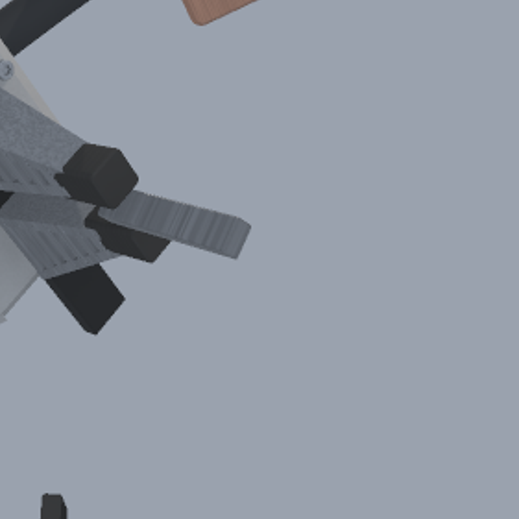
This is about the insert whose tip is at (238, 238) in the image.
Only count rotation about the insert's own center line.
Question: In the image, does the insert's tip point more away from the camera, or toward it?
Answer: toward
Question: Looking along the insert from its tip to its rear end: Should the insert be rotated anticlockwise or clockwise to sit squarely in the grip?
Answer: clockwise
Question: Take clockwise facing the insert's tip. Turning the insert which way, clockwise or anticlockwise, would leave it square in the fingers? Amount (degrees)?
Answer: 20° clockwise
